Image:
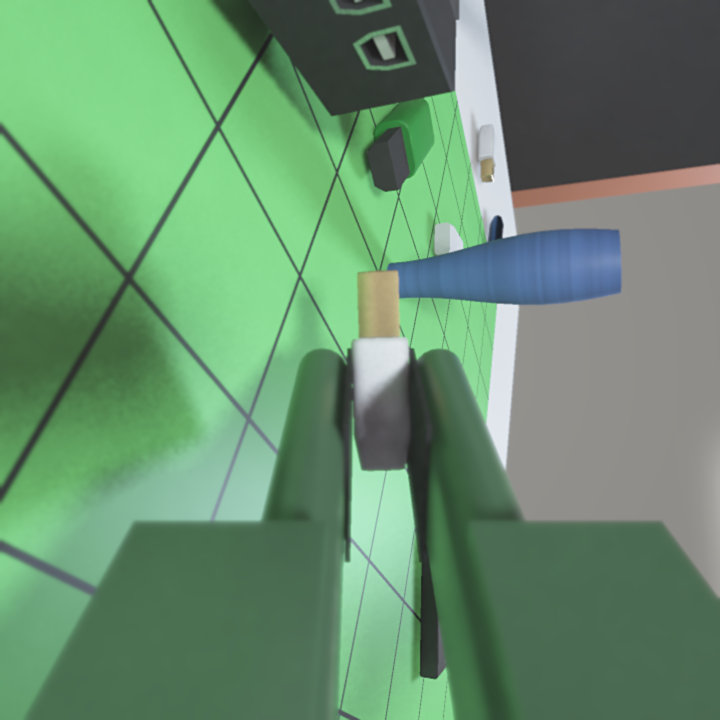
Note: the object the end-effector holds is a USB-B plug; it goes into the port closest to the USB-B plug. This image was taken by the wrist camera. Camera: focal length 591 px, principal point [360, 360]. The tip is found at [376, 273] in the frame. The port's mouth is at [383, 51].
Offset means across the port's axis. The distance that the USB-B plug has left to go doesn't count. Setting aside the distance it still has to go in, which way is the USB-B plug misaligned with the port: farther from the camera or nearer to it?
Farther
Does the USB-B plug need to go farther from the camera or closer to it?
Closer to the camera, by 3 mm.
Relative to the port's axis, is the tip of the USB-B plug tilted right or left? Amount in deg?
4° left
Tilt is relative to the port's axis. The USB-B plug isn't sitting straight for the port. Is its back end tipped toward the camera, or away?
Away
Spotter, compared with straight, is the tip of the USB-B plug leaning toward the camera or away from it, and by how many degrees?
Toward the camera, 12°
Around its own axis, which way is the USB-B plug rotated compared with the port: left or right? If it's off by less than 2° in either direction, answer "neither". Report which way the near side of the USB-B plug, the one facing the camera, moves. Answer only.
right
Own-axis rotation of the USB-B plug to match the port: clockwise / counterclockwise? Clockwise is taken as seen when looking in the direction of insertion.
counterclockwise
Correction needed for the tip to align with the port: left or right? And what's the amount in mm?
0 mm
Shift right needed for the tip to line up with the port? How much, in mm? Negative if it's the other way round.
0
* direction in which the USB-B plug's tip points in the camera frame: [-0.03, -1.00, -0.01]
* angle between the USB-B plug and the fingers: 68°
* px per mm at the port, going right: 5.2
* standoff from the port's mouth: 44 mm
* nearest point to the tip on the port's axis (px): [374, 267]
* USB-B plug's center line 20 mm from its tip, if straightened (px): [372, 381]
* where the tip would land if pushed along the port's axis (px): [385, 62]
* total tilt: 13°
